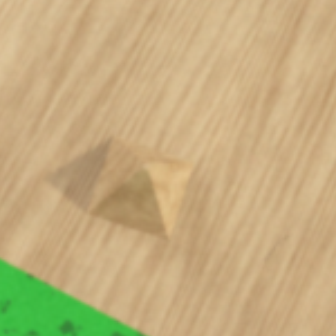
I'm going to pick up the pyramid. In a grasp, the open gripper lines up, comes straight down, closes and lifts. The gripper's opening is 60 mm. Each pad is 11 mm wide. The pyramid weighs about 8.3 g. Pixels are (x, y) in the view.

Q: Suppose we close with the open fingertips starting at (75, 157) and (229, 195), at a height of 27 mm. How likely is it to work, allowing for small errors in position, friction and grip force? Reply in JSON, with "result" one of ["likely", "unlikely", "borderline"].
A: {"result": "borderline"}
